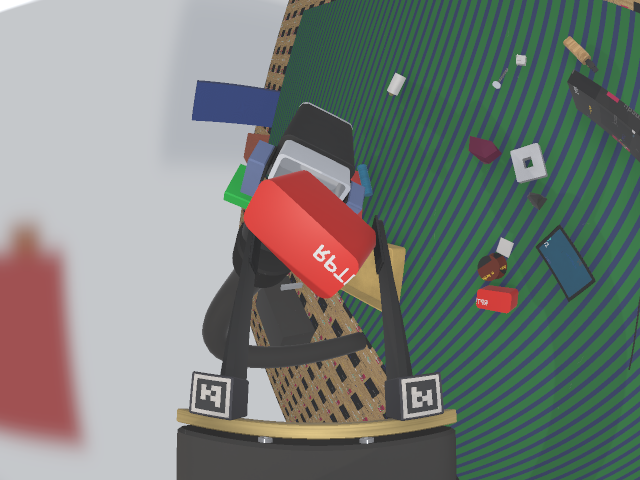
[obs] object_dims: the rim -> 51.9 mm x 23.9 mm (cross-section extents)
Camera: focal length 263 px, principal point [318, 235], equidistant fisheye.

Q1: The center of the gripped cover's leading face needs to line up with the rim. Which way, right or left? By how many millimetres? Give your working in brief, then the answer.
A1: Leading end at [326, 219], rim at [308, 183]
Gap along the axis ≈ 37.2 mm
Pushed straight on, it lands at [330, 183]
Its miss has a component of 21.1 px right
Scale that way ≈ 1.54 px/mm
Offset = 21.1 / 1.54 = 13.7 mm
=> left, 13.7 mm

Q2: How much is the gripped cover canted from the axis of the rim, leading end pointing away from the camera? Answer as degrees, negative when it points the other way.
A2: +17

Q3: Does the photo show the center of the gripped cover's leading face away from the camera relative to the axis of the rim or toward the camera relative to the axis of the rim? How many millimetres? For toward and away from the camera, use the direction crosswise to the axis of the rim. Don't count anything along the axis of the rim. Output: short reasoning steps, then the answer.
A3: Leading end at [326, 219], rim at [308, 183]
Gap along the axis ≈ 37.2 mm
Pushed straight on, it lands at [330, 183]
Its miss has a component of 3.2 px toward the camera
Scale that way ≈ 1.3 px/mm
Offset = 3.2 / 1.3 = 2.5 mm
=> toward, 2.5 mm

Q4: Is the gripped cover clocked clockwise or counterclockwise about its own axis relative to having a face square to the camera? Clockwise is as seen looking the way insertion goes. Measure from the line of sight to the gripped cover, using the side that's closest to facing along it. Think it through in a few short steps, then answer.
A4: Across its leading end, its midline runs from [289, 185] to [365, 255]
Square to the camera, that would run from [296, 176] to [356, 262]
So it's rolled about 15° counterclockwise
=> counterclockwise

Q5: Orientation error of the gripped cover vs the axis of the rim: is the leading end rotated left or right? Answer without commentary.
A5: right

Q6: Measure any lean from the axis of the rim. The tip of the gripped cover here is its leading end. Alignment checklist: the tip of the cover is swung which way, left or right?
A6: right

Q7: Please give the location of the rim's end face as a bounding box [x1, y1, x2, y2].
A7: [266, 152, 352, 211]

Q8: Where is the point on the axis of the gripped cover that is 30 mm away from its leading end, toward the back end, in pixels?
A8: [298, 238]

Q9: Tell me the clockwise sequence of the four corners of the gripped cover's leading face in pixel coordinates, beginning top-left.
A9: [302, 165], [383, 238], [349, 271], [277, 204]

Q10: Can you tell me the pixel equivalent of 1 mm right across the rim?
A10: 1.5

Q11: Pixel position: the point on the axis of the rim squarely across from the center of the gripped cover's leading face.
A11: [300, 219]

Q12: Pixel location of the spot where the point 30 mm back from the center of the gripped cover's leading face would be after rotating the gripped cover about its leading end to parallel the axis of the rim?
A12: [322, 261]
